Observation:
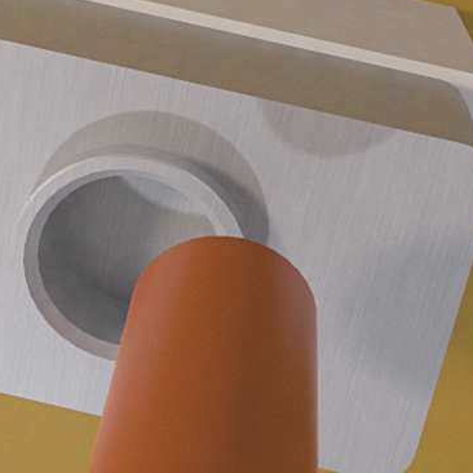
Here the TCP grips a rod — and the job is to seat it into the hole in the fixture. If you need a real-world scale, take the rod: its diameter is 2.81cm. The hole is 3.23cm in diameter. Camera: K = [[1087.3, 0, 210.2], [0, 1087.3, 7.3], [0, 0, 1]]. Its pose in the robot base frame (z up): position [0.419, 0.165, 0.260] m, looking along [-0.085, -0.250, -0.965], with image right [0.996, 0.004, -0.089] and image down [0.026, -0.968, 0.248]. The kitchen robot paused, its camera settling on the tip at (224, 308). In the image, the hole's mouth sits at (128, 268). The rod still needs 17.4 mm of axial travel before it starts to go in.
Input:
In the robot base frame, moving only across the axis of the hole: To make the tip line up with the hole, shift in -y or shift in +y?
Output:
-y
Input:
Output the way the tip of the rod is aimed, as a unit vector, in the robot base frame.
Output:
[0.00, 0.11, -0.99]
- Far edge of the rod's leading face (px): (207, 371)
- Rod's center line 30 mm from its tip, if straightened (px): (206, 431)
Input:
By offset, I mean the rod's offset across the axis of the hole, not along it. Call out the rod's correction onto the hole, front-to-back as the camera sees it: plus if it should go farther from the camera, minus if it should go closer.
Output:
+7.2 mm
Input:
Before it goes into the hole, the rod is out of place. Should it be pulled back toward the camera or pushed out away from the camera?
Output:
Pushed out
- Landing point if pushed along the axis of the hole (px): (232, 255)
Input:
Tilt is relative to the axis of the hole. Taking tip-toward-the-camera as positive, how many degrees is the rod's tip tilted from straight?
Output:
6 degrees
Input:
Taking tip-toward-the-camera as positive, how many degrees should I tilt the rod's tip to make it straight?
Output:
-6 degrees
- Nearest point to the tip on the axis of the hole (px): (109, 322)
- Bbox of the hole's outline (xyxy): [35, 180, 222, 352]
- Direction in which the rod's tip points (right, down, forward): [0.09, -0.35, 0.93]
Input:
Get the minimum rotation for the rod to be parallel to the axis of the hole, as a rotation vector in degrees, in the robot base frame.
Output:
[-6, 0, 0]
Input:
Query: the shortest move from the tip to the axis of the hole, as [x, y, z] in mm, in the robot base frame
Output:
[-17.7, -3.4, 0.0]
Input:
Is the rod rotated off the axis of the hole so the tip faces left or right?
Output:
Left
